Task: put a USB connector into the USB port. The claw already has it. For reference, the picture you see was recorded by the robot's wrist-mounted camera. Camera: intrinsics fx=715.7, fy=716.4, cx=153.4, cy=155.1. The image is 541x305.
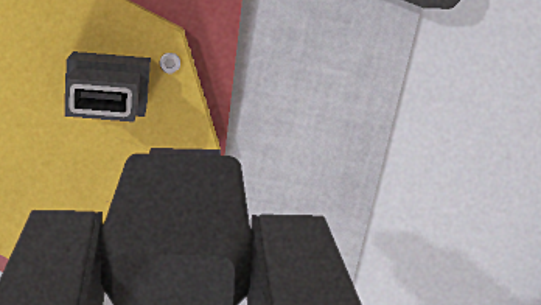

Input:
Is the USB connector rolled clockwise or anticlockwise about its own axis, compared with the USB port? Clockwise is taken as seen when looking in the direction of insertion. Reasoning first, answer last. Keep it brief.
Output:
Across its leading end, its midline runs from (149, 159) to (220, 161)
Matched to the USB port, that would run from (150, 157) to (220, 164)
So it's rolled about 4° anticlockwise
Answer: Anticlockwise

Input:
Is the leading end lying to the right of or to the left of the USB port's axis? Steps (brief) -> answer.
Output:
Leading end at (185, 160), USB port at (100, 100)
Gap along the axis ≈ 46.0 mm
Pushed straight in, it lands at (184, 98)
Its miss has a component of 83.8 px to the right
Scale that way ≈ 4.3 px/mm
Offset = 83.8 / 4.3 = 19.5 mm
Answer: Right

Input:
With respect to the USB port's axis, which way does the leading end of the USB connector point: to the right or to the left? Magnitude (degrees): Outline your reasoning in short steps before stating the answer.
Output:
Leading end at (185, 160)
30 mm back along its center line: (178, 231)
If it were straight, that would be at (185, 232)
The difference has a component of 7.8 px to the left
At about 7.65 px/mm, that's 7.8 / 7.65 = 1.0 mm
Its back end leans asin(1.0 / 30) = 2° that way, so its leading end points to the right
Answer: 2 degrees right

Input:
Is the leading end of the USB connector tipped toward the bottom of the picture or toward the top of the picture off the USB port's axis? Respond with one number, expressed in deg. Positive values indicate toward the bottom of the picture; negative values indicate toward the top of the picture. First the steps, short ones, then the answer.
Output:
Leading end at (185, 160)
30 mm back along its center line: (178, 231)
If it were straight, that would be at (185, 232)
The difference has a component of 1.1 px toward the top of the picture
At about 7.03 px/mm, that's 1.1 / 7.03 = 0.2 mm
Its back end leans asin(0.2 / 30) = 0° that way
Answer: 0

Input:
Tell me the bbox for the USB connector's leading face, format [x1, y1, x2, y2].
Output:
[149, 147, 220, 174]

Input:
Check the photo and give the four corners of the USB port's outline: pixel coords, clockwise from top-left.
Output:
(74, 88), (127, 92), (126, 112), (73, 108)

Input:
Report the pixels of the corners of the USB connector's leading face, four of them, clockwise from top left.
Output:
(150, 147), (220, 149), (219, 174), (149, 172)

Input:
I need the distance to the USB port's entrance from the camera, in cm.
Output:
16.8 cm

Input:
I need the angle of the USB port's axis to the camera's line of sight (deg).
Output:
15

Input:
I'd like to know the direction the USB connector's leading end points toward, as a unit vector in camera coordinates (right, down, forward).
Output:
[0.07, -0.30, 0.95]

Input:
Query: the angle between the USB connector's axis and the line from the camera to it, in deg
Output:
18
